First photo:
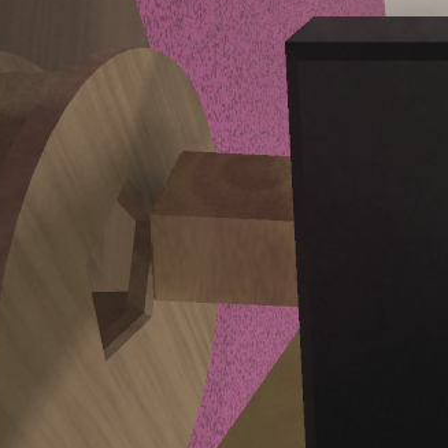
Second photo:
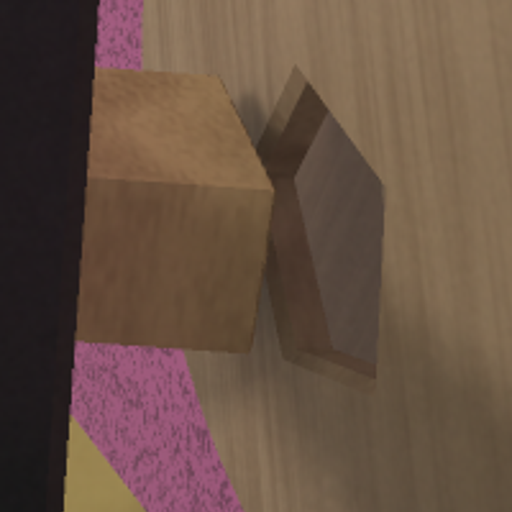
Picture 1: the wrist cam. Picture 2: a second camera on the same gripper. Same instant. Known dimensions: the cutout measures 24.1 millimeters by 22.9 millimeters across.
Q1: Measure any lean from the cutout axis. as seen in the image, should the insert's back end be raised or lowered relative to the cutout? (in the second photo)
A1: it should be lowered.
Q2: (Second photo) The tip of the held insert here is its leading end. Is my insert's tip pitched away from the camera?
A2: Yes.
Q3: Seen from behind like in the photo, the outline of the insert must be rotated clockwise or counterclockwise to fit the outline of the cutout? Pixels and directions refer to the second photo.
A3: counterclockwise
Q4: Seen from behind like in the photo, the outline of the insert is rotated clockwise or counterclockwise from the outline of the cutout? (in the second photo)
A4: clockwise
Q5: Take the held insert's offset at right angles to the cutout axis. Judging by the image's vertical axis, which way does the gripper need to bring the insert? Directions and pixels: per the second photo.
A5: Down
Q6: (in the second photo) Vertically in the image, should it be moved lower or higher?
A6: Lower
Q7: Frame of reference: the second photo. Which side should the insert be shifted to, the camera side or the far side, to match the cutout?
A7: The camera side, 8.2 mm.
